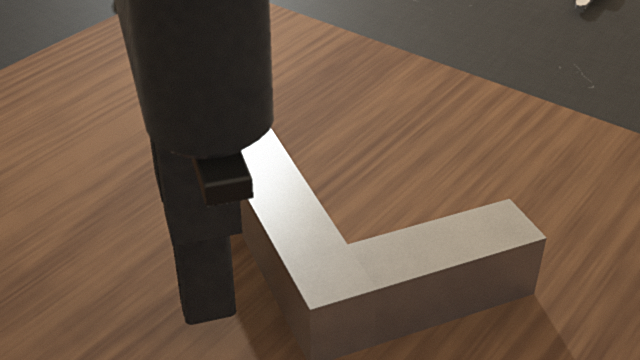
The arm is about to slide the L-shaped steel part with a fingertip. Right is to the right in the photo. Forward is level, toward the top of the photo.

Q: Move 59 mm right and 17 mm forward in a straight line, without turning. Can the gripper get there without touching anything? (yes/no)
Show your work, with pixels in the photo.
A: Path of the gripper's tip: [208, 308] to [385, 272]
Height above the table: 9 mm to 9 mm
After 16 mm, a finger hits the L-shaped steel part at [277, 283].
Answer: no
